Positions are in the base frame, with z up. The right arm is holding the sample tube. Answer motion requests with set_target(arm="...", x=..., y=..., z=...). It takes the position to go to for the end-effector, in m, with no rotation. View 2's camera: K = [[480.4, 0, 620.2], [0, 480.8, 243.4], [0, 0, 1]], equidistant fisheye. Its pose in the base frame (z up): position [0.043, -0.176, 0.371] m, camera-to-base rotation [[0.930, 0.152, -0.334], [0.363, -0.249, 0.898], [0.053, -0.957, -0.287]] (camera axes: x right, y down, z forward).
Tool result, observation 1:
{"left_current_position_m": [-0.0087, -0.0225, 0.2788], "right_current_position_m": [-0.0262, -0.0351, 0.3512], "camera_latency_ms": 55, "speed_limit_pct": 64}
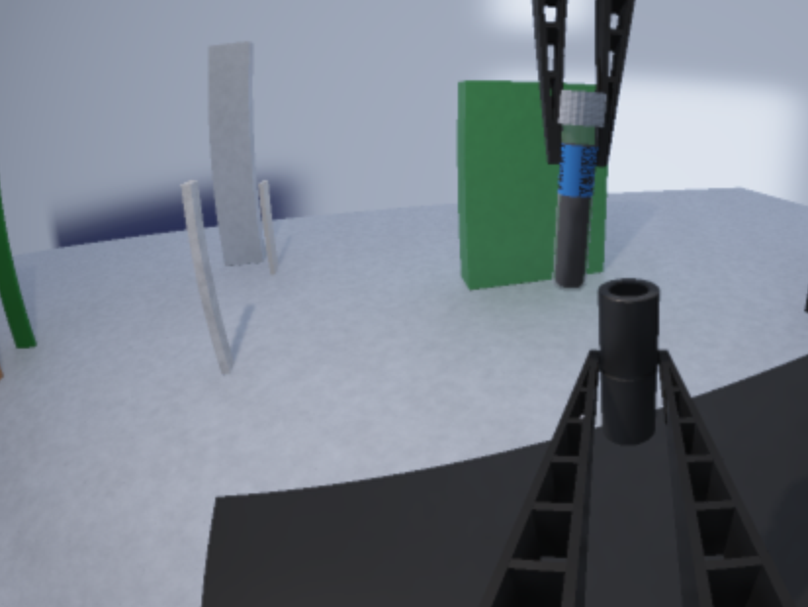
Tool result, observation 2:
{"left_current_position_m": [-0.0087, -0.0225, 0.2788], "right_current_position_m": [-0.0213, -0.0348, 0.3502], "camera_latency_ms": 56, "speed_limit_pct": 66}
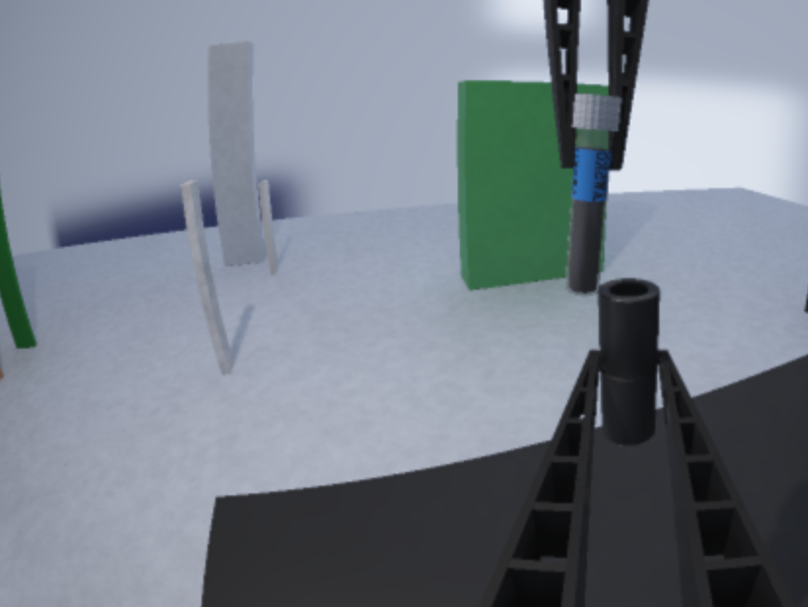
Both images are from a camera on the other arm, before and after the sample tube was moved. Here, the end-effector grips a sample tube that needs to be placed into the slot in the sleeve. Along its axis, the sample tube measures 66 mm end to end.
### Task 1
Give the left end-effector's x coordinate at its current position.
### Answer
-0.0087 m
